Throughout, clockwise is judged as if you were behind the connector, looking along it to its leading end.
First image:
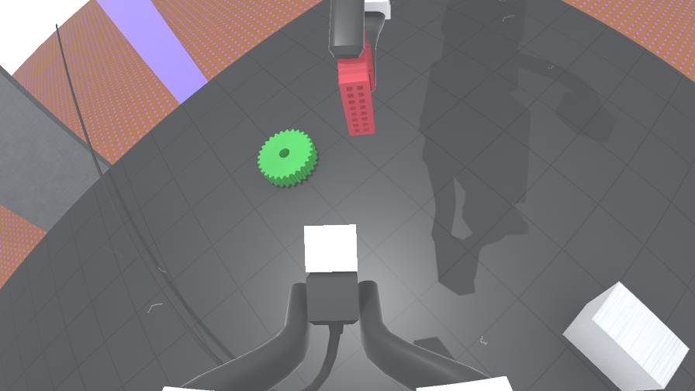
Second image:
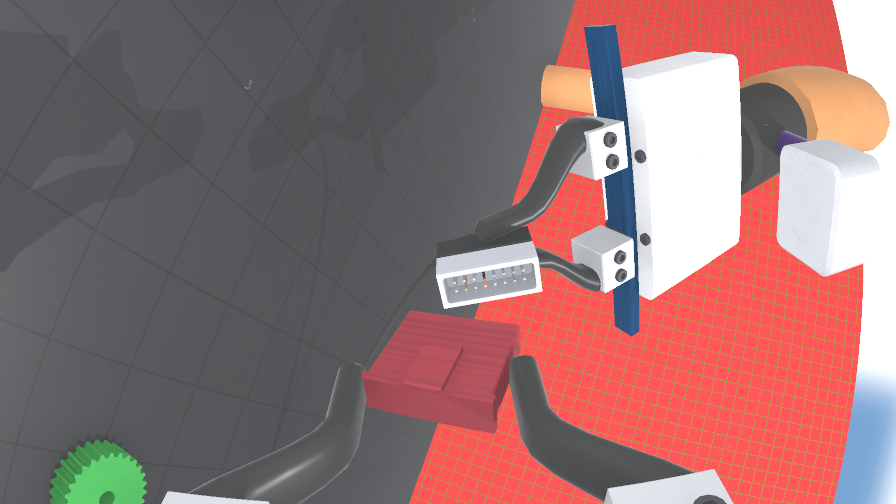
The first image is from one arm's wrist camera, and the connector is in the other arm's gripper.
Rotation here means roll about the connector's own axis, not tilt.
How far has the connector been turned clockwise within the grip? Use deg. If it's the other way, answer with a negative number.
-4
